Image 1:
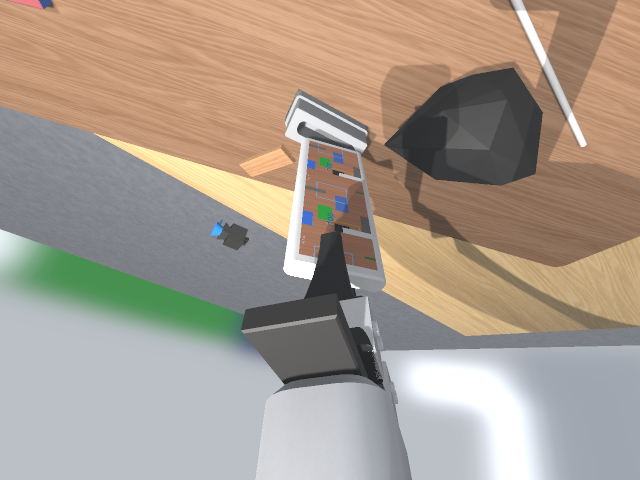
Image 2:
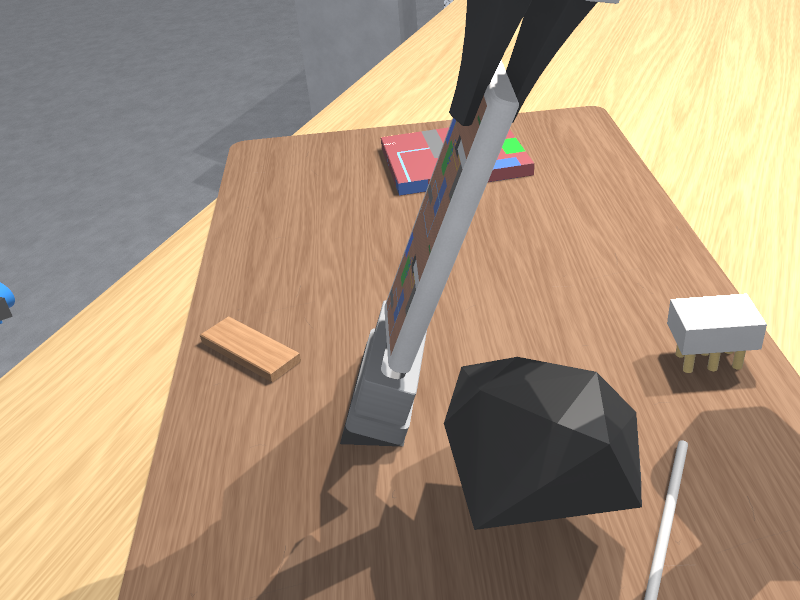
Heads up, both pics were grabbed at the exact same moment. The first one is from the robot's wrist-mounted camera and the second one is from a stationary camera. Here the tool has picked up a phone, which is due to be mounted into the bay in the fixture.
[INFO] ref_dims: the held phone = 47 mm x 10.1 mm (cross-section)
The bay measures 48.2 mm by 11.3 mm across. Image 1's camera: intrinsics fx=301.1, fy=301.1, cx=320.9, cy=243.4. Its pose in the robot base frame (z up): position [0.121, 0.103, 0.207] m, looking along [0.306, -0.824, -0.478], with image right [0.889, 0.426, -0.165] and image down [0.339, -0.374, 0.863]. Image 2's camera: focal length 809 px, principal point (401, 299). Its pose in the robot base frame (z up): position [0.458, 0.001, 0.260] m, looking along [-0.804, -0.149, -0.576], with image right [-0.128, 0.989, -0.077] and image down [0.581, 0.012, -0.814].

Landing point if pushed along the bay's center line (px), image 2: (392, 350)
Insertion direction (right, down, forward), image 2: [-0.24, 0.77, 0.59]
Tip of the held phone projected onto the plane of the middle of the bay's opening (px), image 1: (331, 146)
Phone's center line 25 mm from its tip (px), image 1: (332, 166)
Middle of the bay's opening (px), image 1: (326, 140)
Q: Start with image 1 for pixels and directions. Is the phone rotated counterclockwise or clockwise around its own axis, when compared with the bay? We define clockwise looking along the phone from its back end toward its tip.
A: Counterclockwise
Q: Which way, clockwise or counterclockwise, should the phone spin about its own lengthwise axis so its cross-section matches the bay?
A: Clockwise
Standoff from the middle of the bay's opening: 7.3 mm
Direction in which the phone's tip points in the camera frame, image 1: [0.01, -0.67, 0.74]
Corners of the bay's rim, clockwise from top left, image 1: (301, 119), (357, 147), (349, 159), (294, 132)
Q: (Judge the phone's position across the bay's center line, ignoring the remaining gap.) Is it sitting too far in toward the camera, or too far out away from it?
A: Too far out away from it
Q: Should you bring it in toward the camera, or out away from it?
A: In toward the camera
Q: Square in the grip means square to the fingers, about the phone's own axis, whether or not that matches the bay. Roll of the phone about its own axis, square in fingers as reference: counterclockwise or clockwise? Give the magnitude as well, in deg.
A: Clockwise, 32°
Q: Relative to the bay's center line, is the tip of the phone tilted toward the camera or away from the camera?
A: Away
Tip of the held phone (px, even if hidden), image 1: (331, 150)
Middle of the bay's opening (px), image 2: (399, 343)
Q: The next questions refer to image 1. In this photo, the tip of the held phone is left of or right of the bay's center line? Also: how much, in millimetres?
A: Right, 3.9 mm
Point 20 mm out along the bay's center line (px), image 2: (409, 311)
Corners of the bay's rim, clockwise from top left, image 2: (394, 310), (416, 316), (404, 381), (379, 374)
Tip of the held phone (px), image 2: (396, 338)
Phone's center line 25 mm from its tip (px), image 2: (412, 296)
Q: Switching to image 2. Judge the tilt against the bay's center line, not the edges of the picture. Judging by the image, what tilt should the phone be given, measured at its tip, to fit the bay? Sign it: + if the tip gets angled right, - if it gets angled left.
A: 3°
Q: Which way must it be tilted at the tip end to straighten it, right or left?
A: right
